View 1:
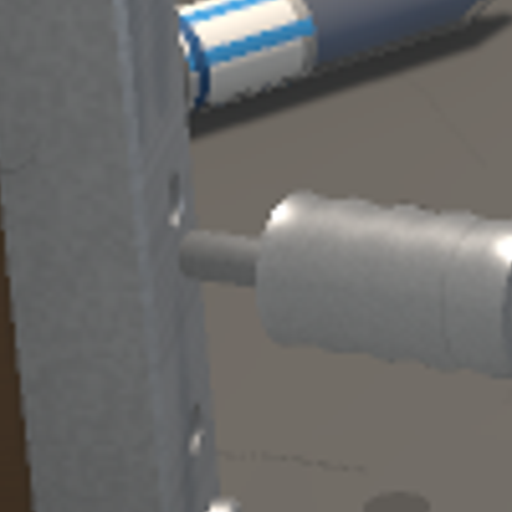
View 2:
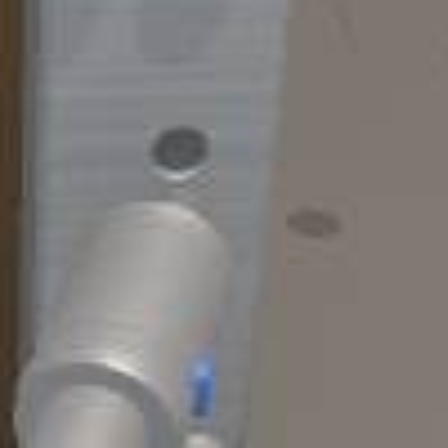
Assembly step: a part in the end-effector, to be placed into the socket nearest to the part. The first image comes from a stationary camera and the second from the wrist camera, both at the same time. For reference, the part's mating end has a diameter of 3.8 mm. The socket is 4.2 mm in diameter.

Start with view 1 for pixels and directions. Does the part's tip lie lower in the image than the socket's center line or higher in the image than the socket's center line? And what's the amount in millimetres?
4 mm lower

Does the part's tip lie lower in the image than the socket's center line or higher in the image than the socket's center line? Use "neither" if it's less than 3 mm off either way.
Lower
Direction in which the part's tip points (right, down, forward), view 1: [-0.84, -0.10, 0.53]
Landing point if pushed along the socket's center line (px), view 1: (180, 253)
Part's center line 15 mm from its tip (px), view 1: (360, 278)
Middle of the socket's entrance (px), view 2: (180, 152)

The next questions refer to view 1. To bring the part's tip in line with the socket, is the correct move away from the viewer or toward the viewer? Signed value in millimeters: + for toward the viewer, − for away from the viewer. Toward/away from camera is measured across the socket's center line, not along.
2

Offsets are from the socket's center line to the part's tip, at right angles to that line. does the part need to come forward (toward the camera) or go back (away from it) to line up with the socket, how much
forward, 2 mm

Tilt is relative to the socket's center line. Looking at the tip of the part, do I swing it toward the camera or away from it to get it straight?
Toward

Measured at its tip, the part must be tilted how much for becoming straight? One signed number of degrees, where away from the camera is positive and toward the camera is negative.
-20°
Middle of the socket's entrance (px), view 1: (175, 199)
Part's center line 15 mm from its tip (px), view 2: (140, 312)
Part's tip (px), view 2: (179, 208)
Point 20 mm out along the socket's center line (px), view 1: (434, 198)
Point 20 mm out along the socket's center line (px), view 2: (230, 300)
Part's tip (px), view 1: (190, 253)
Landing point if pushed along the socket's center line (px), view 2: (178, 203)

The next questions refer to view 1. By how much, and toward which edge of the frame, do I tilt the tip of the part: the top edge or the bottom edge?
7° toward the bottom edge

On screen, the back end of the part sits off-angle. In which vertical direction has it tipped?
Down
